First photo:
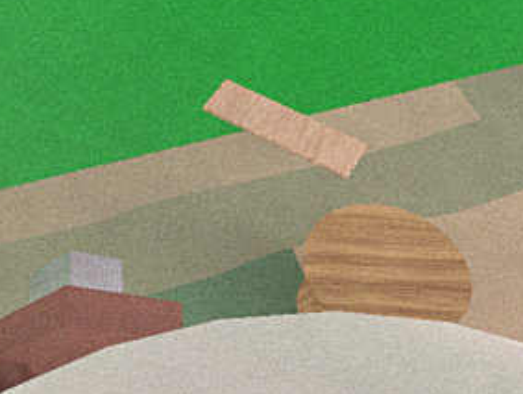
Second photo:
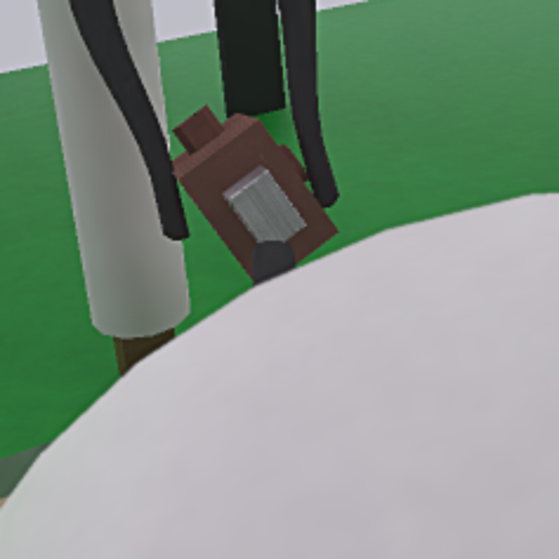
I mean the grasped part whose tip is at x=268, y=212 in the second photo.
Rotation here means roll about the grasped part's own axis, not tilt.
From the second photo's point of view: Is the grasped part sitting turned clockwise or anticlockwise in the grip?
anticlockwise
